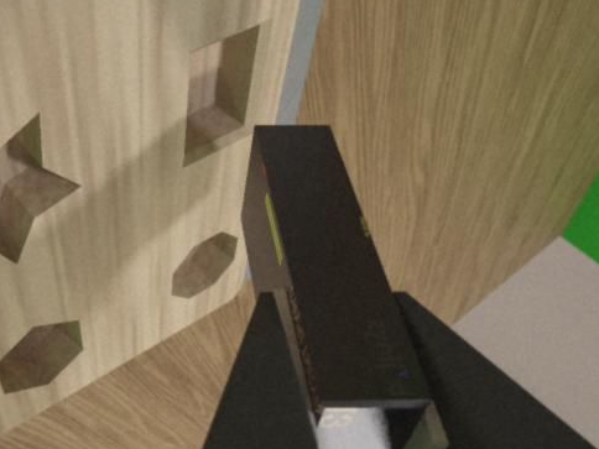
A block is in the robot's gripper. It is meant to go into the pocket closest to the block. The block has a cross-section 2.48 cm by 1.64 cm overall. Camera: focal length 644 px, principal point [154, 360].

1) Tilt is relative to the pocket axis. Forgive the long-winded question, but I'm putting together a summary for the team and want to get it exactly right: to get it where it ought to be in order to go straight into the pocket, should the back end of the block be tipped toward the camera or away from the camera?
Away
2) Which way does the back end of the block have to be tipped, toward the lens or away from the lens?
Away from the lens
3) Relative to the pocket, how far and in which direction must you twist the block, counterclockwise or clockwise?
Twist it 3° counterclockwise.
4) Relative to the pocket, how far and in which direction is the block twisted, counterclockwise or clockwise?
It's twisted 3° clockwise.
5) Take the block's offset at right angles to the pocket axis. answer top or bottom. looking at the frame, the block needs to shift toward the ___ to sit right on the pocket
top
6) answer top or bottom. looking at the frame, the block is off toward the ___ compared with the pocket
bottom
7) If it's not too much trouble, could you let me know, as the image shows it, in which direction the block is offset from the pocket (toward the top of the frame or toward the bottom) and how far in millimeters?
Toward the bottom of the frame, 4.5 mm
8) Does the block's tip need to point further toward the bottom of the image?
Yes
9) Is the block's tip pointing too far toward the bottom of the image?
No
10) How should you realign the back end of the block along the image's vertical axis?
Tilt it up
